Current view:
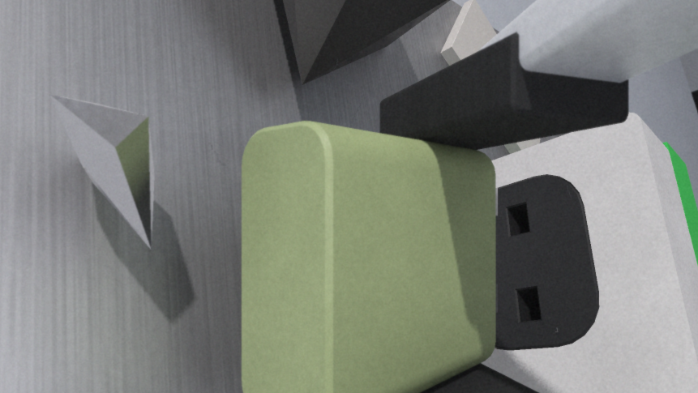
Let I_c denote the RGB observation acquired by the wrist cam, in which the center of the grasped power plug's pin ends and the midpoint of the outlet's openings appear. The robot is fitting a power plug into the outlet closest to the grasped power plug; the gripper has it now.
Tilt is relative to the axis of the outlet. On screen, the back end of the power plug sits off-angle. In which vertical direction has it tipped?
Down
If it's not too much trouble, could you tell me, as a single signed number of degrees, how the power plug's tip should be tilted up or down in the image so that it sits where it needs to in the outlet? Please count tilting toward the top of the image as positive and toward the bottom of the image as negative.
-13°
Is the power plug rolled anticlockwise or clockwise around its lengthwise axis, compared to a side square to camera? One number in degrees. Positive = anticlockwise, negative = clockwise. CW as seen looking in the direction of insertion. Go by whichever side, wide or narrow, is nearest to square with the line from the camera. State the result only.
-10
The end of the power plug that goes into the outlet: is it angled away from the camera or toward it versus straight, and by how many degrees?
Away from the camera, 8°
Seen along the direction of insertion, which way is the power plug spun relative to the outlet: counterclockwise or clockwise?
It's spun clockwise.
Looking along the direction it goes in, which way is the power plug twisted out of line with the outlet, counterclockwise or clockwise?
It's twisted 15° clockwise out of line.
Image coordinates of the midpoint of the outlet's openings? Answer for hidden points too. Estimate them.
[522, 260]
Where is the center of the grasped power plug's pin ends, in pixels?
[490, 249]
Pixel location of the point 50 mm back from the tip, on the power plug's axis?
[337, 270]
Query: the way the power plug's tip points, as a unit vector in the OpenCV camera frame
[0.66, 0.00, 0.75]
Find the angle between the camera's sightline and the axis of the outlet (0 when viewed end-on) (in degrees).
29 deg
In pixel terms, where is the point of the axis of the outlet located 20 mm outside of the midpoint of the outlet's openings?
[479, 244]
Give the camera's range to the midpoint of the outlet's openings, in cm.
13.0 cm
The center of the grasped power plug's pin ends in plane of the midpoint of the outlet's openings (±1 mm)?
no
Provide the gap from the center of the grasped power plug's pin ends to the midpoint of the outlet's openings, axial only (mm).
15 mm
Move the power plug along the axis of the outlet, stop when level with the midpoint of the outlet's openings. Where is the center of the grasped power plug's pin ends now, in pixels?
[522, 260]
